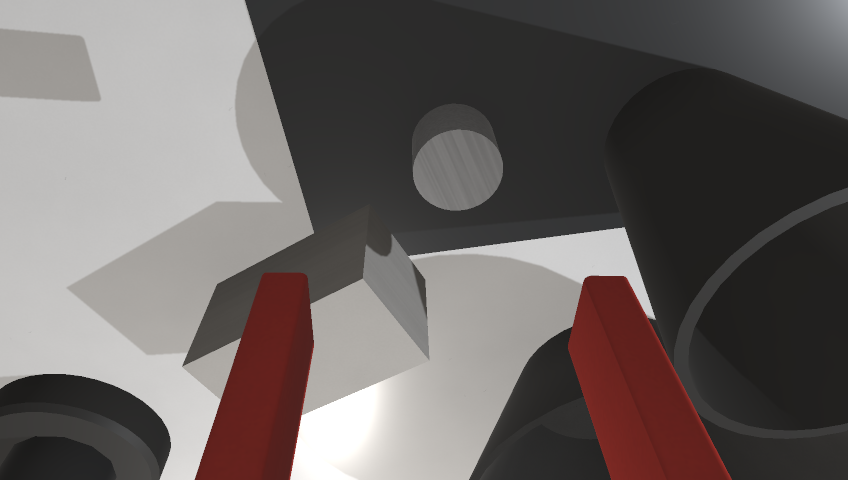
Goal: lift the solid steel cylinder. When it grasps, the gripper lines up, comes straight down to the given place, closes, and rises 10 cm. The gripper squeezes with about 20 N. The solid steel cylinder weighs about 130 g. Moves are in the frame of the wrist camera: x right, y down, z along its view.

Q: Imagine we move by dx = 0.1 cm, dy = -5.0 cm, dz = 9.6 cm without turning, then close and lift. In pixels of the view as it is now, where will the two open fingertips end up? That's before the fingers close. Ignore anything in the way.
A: (365, 138) and (507, 141)

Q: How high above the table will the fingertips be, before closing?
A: 0.7 cm

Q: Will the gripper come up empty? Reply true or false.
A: false

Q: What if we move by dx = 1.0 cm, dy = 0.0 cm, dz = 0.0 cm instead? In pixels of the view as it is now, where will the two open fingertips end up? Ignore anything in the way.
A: (361, 311) and (624, 313)

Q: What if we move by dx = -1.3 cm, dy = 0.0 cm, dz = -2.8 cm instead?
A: (183, 336) and (538, 338)
